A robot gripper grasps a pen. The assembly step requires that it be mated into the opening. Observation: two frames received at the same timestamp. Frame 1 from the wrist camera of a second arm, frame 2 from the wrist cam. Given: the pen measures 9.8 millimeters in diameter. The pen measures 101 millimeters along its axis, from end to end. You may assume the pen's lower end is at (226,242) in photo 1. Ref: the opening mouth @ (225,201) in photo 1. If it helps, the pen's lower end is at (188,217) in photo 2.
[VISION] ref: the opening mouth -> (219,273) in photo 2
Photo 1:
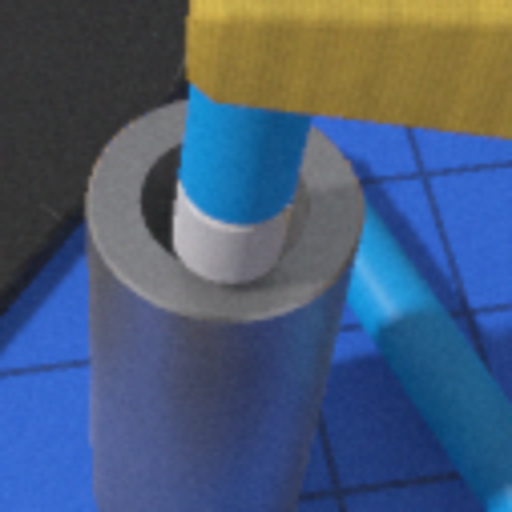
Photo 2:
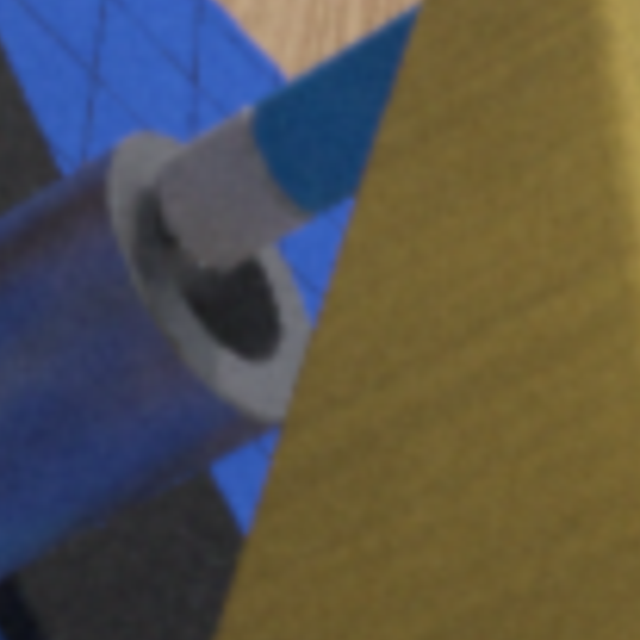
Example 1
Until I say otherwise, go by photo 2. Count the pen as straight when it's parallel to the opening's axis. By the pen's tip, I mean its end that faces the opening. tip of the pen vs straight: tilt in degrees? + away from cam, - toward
+2°
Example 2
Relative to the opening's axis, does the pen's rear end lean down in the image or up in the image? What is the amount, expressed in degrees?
0 degrees
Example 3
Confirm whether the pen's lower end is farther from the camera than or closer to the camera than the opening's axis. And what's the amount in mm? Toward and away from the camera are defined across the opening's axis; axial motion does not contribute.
2 mm closer
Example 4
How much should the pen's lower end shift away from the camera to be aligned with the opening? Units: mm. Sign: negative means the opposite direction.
2
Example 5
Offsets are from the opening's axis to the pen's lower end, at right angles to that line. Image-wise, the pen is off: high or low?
High
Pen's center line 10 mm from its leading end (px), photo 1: (238,177)
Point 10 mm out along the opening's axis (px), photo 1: (232,135)
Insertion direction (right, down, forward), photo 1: [0.00, 0.55, 0.84]
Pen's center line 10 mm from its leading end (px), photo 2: (290,157)
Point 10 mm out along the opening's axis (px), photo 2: (321,213)
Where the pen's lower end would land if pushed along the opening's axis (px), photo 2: (177,224)
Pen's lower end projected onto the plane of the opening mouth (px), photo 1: (226,249)
